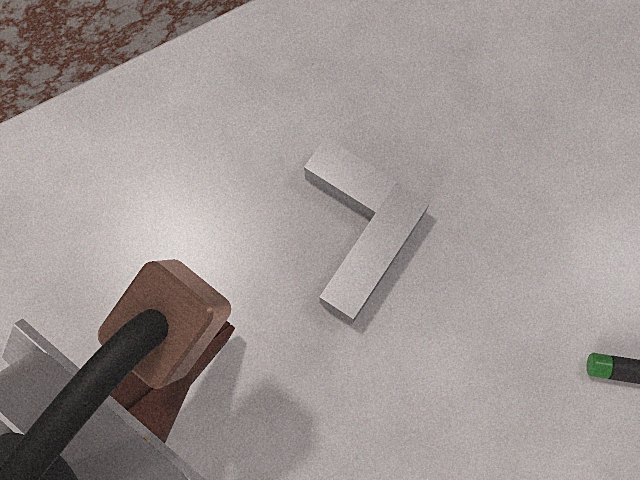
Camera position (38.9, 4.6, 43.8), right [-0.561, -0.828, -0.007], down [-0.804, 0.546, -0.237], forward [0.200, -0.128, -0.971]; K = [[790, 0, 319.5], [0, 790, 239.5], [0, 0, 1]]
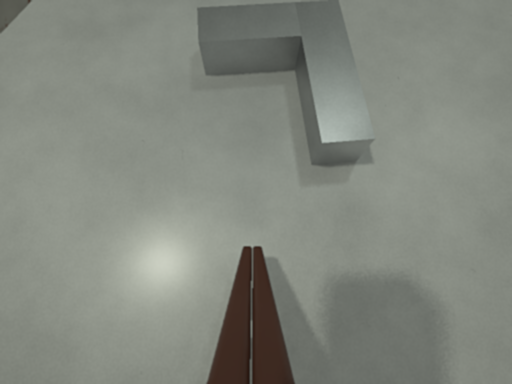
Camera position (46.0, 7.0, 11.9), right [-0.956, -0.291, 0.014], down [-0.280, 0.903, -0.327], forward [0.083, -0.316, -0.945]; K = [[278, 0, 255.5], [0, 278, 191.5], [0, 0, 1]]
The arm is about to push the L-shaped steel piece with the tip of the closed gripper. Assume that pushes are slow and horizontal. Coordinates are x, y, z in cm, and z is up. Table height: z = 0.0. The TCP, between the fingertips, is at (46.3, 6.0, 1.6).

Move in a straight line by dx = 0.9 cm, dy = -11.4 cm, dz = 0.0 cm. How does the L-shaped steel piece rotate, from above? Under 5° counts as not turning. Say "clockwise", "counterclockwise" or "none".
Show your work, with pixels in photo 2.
The push goes from (252, 257) to (303, 27).
In photo 2, it goes mostly up.
The center of mass is at (295, 64). Projected to the push's height, it's at (296, 56).
The push's line passes through the center of mass.
Pushing up, through the center of mass, slides it with almost no turn.
Answer: none
